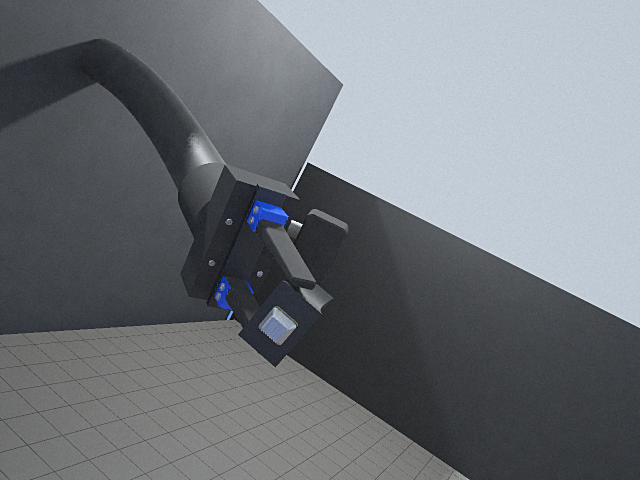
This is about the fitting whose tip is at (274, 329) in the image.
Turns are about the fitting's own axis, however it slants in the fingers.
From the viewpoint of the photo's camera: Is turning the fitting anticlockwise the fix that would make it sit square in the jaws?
yes
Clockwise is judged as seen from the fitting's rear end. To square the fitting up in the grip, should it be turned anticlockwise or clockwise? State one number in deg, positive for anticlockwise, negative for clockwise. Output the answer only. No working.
-13.4
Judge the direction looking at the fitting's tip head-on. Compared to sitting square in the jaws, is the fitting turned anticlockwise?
no
